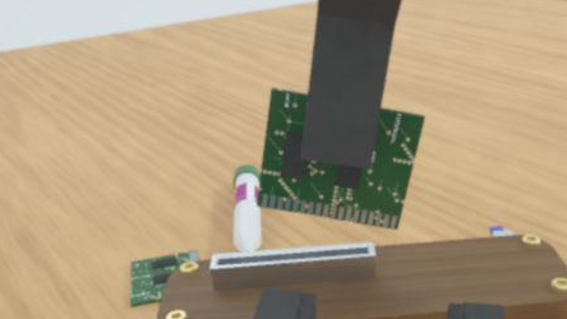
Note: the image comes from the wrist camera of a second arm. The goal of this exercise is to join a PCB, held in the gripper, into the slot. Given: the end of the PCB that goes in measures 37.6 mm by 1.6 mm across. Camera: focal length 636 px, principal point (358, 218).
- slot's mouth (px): (293, 255)
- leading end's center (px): (327, 217)

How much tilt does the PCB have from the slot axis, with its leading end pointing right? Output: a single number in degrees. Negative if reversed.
-13

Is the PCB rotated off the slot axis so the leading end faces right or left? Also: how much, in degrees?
13 degrees left

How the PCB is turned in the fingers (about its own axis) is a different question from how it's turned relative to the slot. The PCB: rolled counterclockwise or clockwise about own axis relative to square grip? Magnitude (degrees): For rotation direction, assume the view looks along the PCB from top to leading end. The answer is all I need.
0 degrees
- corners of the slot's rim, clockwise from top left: (218, 257), (367, 245), (368, 252), (217, 264)

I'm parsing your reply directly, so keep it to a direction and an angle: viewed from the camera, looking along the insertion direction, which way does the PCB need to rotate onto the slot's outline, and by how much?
counterclockwise 6°

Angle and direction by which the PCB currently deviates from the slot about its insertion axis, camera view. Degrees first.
6° clockwise
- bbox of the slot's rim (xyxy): [217, 245, 368, 264]
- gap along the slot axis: 9.1 mm

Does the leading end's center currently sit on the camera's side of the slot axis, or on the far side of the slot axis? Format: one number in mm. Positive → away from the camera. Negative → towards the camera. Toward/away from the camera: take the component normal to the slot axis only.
2.8
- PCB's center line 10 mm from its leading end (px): (334, 183)
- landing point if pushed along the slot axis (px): (329, 246)
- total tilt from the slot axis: 13 degrees
